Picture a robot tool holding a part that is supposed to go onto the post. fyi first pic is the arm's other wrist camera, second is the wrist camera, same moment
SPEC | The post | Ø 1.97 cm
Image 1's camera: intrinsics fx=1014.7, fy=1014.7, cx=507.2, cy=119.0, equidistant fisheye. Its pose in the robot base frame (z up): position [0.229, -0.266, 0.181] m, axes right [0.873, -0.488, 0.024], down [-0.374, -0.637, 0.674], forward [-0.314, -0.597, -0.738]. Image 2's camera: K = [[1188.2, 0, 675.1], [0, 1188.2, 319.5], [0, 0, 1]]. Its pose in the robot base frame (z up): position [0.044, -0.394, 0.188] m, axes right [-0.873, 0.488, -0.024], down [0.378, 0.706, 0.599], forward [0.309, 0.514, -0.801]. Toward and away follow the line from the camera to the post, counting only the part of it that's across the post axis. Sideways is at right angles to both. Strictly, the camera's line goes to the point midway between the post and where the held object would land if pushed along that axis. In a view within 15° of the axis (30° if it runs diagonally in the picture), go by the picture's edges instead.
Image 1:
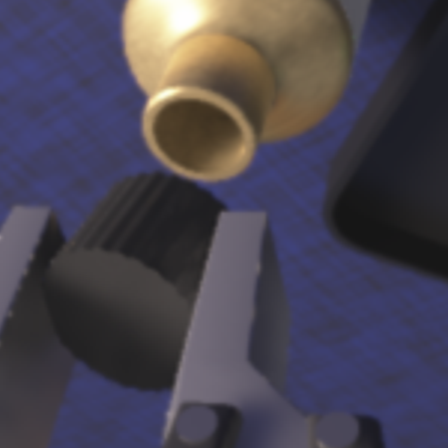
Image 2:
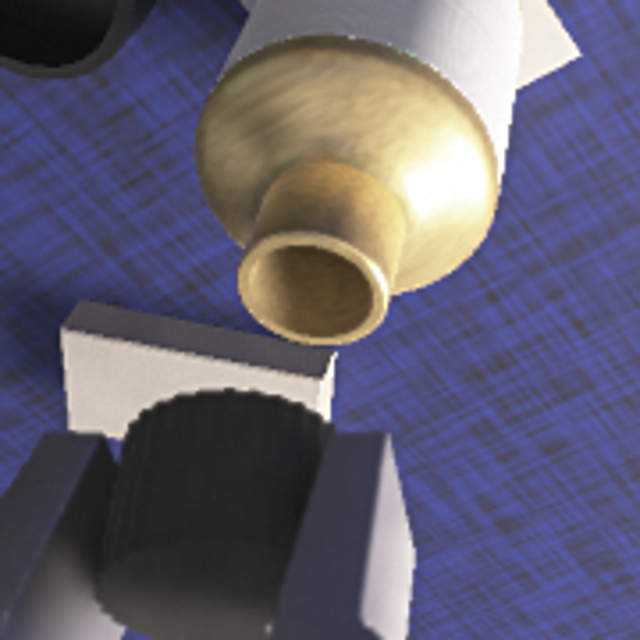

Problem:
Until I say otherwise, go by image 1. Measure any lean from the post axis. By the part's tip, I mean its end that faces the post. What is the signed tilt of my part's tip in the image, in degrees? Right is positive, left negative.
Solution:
9°

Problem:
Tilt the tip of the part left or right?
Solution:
Left

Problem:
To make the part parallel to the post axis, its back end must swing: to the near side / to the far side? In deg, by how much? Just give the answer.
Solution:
5° to the far side

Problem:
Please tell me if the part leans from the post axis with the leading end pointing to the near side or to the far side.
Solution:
Far side

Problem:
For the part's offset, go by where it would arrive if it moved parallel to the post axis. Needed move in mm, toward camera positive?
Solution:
-3.1 mm
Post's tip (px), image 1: (198, 137)
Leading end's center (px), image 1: (174, 242)
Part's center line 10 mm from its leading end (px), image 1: (146, 284)
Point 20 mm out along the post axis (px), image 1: (165, 220)
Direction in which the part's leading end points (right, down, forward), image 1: [0.13, -0.48, 0.87]
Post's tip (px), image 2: (312, 292)
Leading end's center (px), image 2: (237, 450)
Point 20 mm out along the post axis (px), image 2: (277, 401)
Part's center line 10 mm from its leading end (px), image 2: (227, 525)
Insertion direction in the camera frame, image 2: [-0.02, -0.66, 0.75]
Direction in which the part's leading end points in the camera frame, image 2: [-0.13, -0.77, 0.63]
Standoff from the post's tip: 26.3 mm
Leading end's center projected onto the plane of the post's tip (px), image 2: (287, 302)
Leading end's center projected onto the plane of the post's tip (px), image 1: (217, 130)
